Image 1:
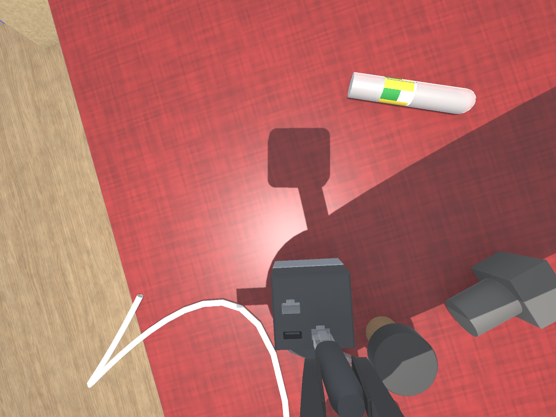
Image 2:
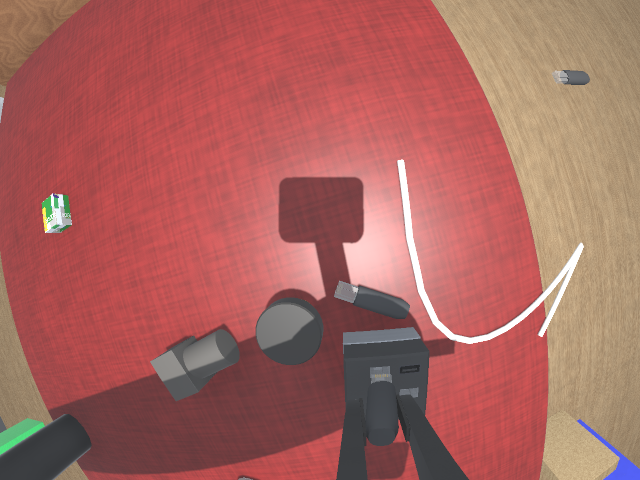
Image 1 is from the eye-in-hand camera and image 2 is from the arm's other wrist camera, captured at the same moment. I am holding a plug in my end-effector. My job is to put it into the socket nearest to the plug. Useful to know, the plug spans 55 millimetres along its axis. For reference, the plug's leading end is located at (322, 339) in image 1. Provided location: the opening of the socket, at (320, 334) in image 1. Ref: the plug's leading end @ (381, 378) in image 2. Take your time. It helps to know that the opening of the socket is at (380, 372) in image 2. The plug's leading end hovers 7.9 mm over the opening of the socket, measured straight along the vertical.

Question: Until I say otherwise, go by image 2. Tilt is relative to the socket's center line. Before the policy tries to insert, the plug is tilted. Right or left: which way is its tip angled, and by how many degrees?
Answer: Right, 6 degrees
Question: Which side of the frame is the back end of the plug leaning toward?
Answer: Left
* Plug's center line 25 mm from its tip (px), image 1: (332, 363)
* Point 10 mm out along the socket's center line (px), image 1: (322, 342)
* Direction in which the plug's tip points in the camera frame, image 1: [-0.04, 0.03, 1.00]
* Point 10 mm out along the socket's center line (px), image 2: (381, 379)
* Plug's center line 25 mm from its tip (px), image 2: (381, 400)
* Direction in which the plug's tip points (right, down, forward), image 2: [0.18, -0.03, 0.98]
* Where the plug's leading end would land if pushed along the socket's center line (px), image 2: (379, 373)
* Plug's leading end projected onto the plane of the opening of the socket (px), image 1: (320, 333)
